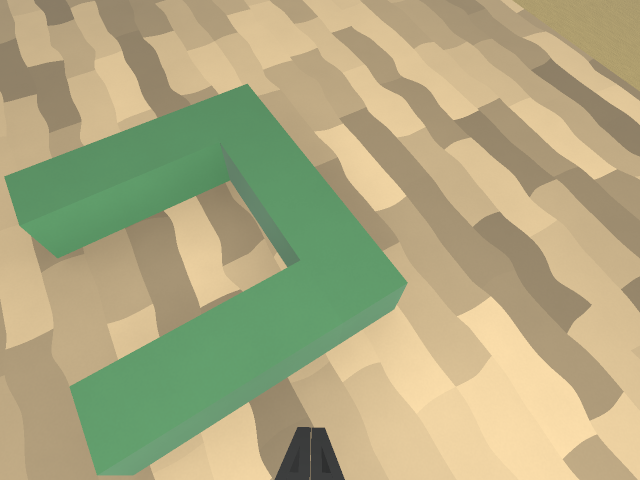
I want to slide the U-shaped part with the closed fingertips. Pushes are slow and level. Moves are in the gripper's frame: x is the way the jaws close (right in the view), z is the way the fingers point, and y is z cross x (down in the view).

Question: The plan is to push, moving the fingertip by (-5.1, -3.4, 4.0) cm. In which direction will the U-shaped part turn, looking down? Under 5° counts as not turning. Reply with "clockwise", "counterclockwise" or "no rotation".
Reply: clockwise

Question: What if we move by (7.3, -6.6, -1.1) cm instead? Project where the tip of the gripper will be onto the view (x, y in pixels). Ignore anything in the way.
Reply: (621, 265)
